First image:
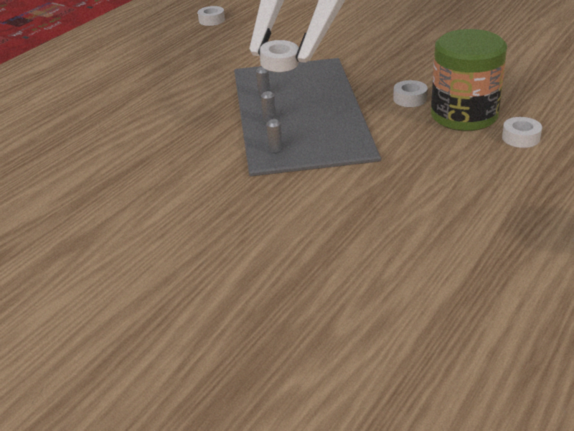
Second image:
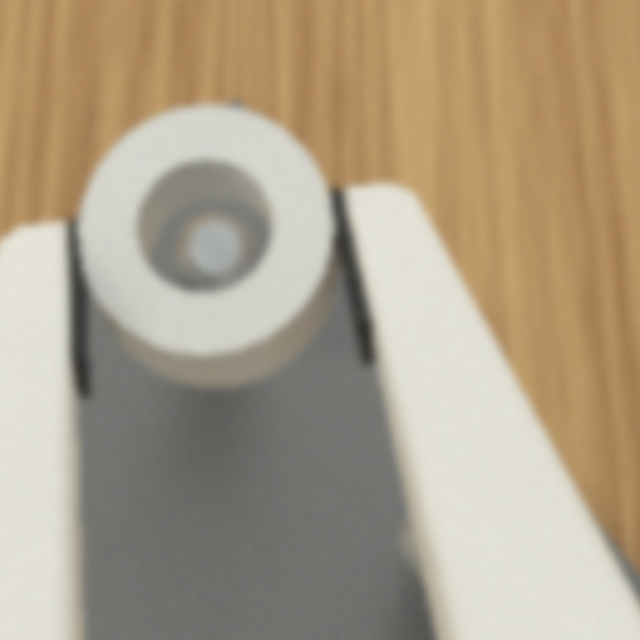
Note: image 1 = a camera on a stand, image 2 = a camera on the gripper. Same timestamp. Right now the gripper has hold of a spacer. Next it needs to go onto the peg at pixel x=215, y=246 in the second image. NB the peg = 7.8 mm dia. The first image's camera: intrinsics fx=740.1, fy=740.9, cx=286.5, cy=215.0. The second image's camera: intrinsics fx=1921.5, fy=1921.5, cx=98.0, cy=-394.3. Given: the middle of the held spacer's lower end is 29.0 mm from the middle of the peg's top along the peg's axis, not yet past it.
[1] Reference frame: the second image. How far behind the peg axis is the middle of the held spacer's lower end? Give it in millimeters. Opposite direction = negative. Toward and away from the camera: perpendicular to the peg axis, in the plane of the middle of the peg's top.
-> -12.2

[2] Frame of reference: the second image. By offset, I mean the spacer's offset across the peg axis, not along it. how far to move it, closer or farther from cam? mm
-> farther, 12.2 mm

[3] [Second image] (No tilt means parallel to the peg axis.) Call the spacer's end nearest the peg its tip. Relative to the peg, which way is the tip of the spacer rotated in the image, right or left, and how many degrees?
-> Right, 4.3 degrees

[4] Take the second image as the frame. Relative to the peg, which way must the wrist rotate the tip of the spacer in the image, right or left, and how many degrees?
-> Left, 4.3 degrees
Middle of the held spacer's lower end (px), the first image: (279, 62)
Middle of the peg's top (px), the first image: (273, 121)
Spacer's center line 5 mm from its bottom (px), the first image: (279, 54)
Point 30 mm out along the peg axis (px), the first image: (269, 70)
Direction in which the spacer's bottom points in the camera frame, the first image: [0.00, 0.77, 0.64]
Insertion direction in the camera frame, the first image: [0.06, 0.80, 0.59]
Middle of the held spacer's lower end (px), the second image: (216, 262)
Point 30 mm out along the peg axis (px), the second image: (200, 121)
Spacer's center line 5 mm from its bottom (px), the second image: (209, 239)
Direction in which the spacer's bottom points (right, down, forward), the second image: [0.17, 0.63, 0.75]
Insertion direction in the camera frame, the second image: [0.09, 0.62, 0.78]
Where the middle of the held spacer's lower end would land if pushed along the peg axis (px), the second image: (229, 371)
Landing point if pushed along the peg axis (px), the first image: (282, 111)

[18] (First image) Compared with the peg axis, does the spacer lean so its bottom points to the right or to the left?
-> Left
